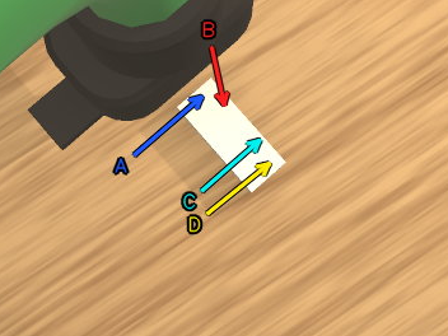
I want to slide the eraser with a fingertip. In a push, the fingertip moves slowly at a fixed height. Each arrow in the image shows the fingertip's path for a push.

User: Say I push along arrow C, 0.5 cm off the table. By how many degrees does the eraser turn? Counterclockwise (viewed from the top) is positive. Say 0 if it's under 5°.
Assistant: 48
